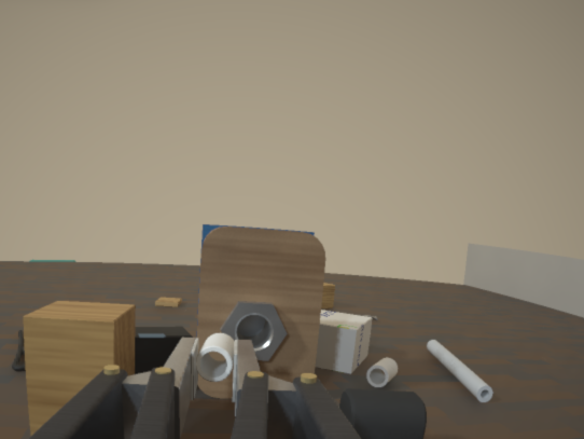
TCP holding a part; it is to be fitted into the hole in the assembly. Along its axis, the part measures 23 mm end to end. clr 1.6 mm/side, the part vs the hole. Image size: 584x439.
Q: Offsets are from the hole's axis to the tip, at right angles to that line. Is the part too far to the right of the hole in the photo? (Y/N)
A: N
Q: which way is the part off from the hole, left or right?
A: left
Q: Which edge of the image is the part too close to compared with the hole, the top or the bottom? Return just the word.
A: top
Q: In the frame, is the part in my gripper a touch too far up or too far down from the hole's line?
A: up
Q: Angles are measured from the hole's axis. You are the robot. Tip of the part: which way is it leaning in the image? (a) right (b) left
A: a
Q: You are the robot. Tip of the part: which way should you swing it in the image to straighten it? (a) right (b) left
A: b
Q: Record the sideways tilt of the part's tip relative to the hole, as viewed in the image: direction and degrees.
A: Right, 7°
